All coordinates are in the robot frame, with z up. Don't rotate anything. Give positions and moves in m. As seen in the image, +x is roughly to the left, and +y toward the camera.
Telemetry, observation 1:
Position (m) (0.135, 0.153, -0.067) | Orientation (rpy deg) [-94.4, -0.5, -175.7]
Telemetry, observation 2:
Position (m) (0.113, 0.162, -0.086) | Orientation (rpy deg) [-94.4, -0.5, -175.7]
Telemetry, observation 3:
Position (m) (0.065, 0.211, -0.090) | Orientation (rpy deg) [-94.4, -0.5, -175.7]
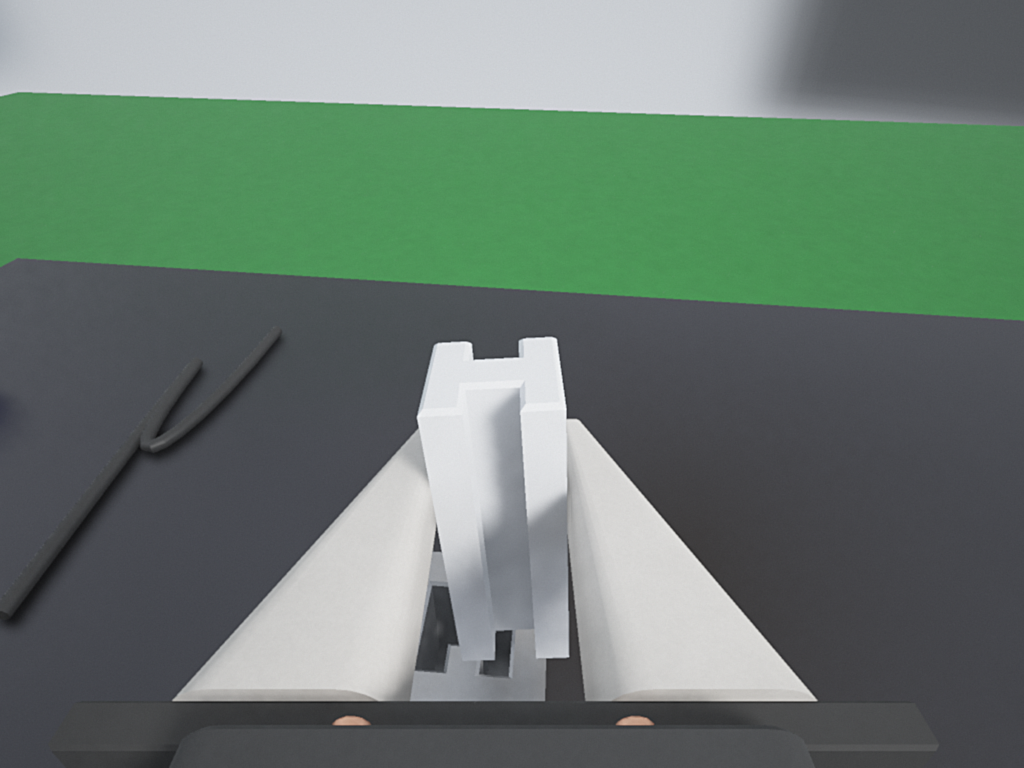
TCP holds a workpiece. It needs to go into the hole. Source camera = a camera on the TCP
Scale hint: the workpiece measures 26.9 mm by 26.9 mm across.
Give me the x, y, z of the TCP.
(0.065, 0.211, -0.090)

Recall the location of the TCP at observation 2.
(0.113, 0.162, -0.086)

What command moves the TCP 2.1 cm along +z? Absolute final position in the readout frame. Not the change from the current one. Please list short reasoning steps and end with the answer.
Now at (0.065, 0.211, -0.090)
Move by (0.000, 0.000, 0.021)
x: 0.065 + 0.000 = 0.065
y: 0.211 + 0.000 = 0.211
z: -0.090 + 0.021 = -0.069
Answer: (0.065, 0.211, -0.069)
